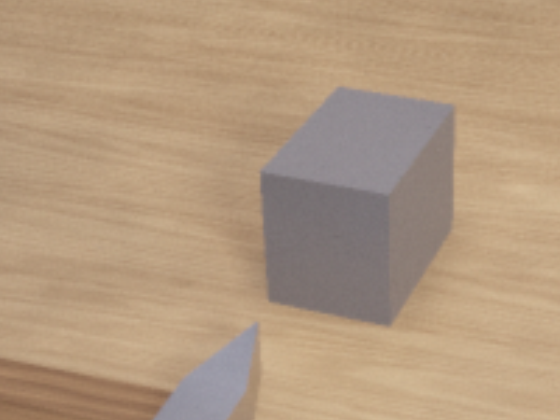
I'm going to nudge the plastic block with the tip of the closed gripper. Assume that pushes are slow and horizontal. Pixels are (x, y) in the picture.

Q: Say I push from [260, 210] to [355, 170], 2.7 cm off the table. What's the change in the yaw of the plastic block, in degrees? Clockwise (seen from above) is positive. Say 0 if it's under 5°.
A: 18
